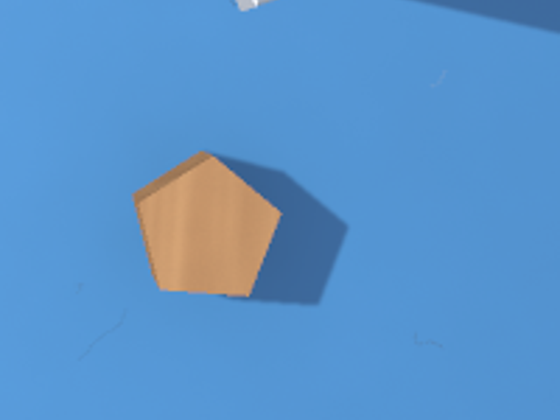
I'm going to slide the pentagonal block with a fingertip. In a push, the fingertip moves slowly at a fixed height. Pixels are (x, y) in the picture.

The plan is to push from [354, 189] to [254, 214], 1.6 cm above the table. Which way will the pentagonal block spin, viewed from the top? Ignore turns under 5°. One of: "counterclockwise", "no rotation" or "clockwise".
no rotation
